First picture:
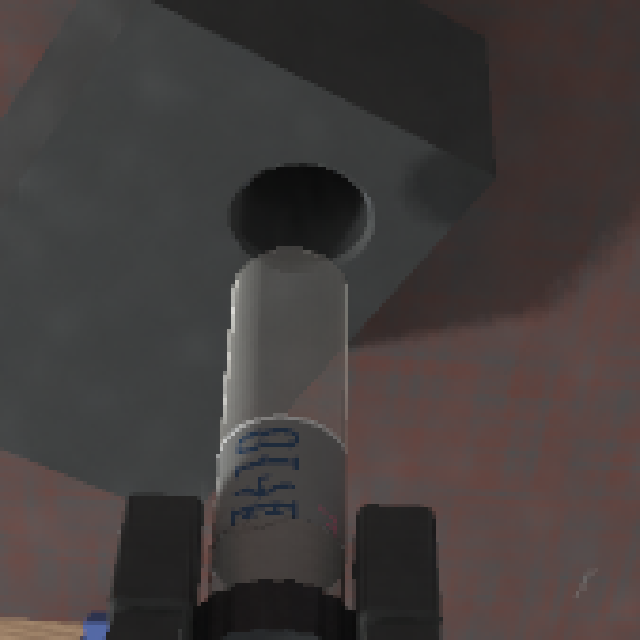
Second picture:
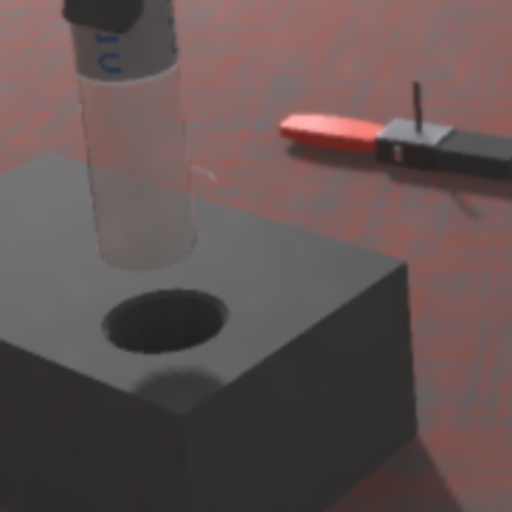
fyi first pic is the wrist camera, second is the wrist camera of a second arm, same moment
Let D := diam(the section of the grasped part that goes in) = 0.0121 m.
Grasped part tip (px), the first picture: [291, 286]
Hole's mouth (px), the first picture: [302, 219]
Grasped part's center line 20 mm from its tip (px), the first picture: [284, 428]
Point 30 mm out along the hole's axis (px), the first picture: [292, 425]
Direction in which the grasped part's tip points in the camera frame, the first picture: [0.01, -0.66, 0.75]
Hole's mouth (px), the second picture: [165, 320]
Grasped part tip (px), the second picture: [148, 249]
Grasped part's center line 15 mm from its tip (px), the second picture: [135, 136]
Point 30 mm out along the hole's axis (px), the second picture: [140, 92]
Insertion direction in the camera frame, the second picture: [0.08, 0.95, 0.29]
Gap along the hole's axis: 9 mm
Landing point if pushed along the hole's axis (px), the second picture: [155, 316]
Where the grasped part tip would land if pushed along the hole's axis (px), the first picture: [294, 228]
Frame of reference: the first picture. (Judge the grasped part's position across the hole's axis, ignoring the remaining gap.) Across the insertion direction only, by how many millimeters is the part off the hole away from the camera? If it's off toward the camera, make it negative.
+1 mm
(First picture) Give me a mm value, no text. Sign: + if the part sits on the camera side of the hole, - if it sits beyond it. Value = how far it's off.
-1
